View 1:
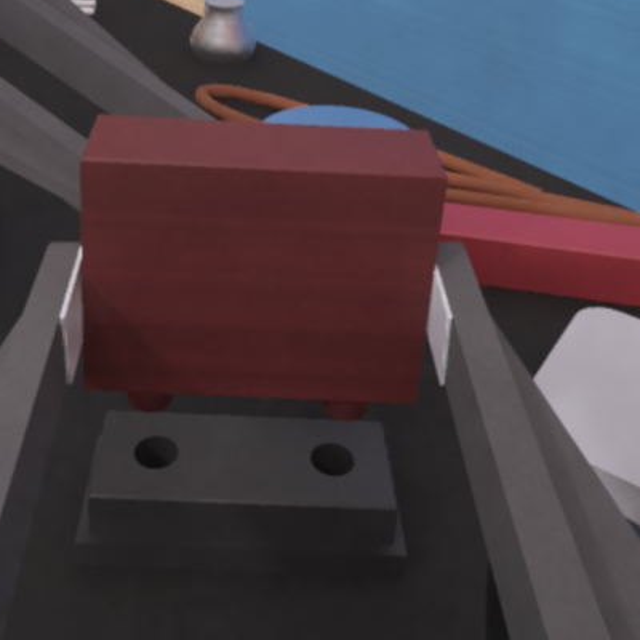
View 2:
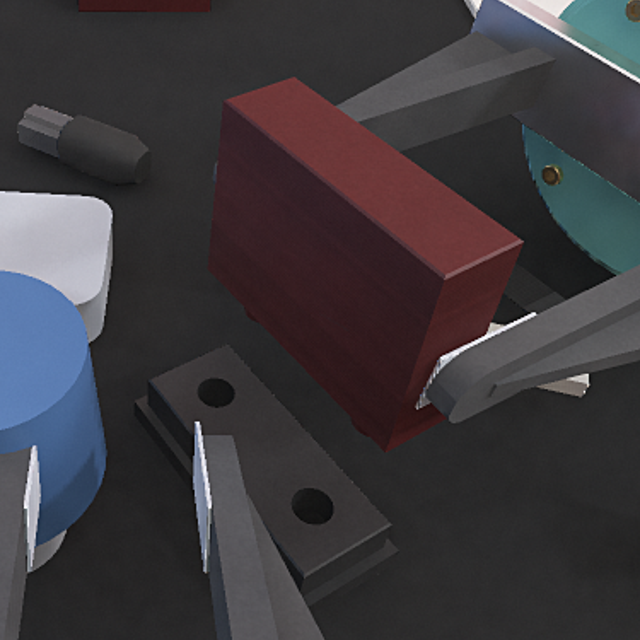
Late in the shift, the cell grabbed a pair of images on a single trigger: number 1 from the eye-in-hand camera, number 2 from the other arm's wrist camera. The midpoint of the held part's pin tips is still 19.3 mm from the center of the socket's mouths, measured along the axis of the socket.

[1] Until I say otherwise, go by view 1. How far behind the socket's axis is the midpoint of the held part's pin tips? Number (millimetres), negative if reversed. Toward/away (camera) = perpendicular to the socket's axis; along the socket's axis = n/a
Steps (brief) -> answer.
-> View 1: lower end at (247,403), socket at (244,455)
View 2: lower end at (313,364), socket at (261,446)
Let g be the gap along the axis, d the offset away from view 1's camera, and s the offset to the right in view 1
s ≈ 0.0 mm
In view 1 it looks 7.7 mm out along the axis: 0.72 g + 0.69 d = 7.7
In view 2 it looks 16.6 mm out along the axis: 0.6 g - 0.55 d + 0.58 s = 16.6
Solving: g = 19.4 mm, d = -9.1 mm
=> -9.1
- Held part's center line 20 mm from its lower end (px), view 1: (254,297)
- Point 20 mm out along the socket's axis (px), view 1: (250,362)
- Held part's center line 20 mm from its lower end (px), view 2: (331,286)
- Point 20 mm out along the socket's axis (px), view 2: (273,380)
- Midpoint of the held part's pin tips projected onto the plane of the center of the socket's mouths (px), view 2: (299,428)
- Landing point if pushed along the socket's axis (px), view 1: (242,496)
